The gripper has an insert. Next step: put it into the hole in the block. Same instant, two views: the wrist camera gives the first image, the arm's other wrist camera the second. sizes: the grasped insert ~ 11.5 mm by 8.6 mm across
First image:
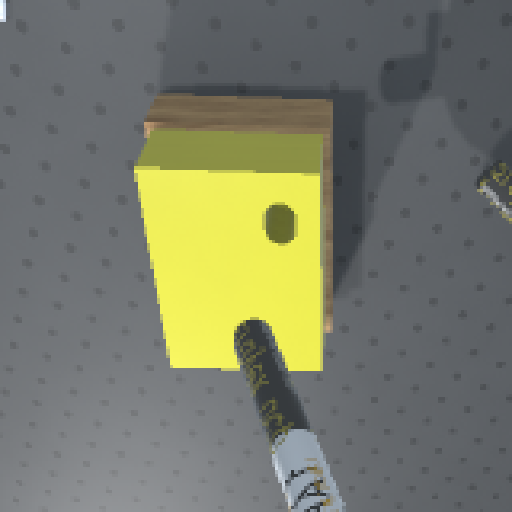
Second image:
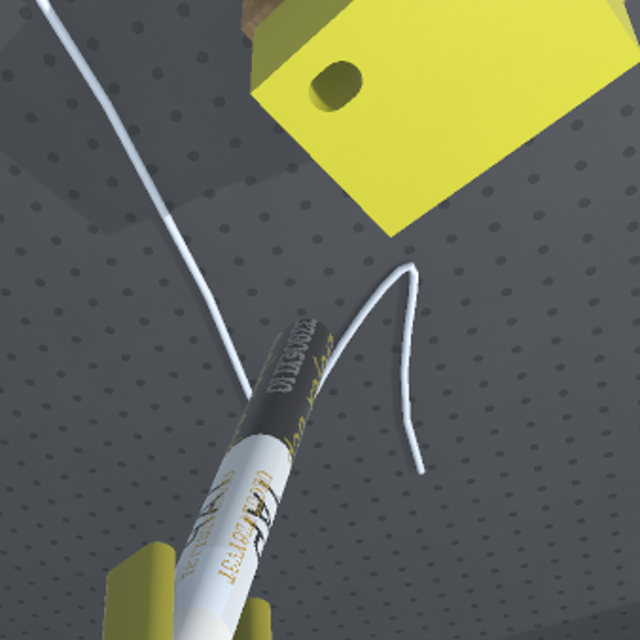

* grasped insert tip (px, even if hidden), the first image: (252, 341)
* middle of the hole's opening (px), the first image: (280, 224)
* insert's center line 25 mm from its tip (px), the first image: (279, 412)
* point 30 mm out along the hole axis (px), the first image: (271, 278)
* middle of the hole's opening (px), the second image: (335, 87)
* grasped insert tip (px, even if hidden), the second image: (303, 344)
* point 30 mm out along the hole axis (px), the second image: (338, 170)
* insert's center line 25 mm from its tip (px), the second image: (274, 419)
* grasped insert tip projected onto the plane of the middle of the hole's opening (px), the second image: (303, 114)
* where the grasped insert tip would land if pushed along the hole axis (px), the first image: (278, 192)
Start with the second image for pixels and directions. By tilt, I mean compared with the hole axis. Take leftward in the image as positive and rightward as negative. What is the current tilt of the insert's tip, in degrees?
-10.4°
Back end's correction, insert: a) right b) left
a
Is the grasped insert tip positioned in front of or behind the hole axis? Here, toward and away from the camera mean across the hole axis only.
behind
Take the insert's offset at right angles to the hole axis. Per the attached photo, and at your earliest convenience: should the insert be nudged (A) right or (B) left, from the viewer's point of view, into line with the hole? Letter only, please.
A
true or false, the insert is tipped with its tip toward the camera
false
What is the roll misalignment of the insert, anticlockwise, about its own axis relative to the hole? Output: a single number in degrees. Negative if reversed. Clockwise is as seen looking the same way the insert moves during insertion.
2.0
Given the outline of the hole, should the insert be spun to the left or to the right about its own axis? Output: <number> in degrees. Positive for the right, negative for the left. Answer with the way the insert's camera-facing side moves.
2.0
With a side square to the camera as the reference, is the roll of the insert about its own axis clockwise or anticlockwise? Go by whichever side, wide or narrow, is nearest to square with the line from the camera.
clockwise
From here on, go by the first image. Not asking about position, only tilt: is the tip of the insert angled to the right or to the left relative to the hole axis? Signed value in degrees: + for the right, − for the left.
-17.5
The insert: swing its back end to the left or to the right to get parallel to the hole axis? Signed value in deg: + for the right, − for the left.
-17.5
